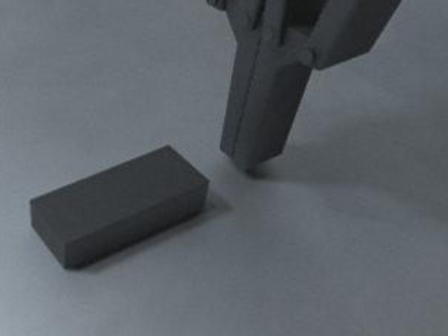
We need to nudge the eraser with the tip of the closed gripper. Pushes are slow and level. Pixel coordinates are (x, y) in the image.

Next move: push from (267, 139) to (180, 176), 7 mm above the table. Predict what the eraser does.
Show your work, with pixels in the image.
In the image, it goes mostly left.
The center of mass is at (120, 203).
The push's line passes through the center of mass.
Pushing left, through the center of mass, slides it with almost no turn.
Answer: It slides along with almost no turn.
